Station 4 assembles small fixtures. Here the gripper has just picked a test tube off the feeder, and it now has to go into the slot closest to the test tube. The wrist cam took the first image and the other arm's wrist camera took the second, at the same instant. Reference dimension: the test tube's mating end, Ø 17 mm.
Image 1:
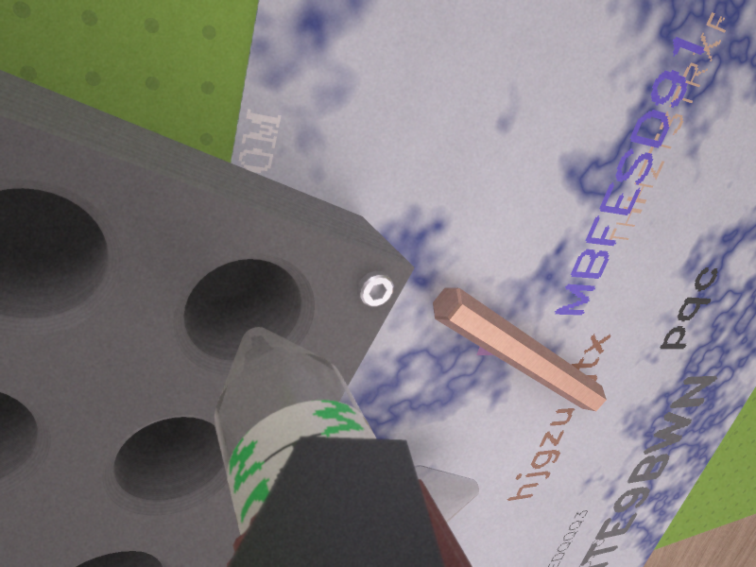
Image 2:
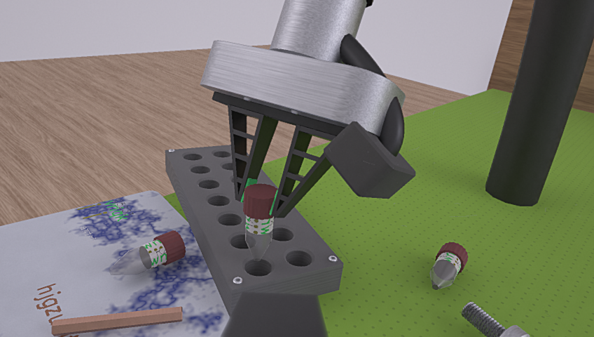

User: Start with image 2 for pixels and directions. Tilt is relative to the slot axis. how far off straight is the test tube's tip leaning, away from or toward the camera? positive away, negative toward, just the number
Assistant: -2°
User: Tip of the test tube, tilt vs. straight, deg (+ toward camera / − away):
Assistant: 2°
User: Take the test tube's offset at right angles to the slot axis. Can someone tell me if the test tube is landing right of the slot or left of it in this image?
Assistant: It's landing left of it.
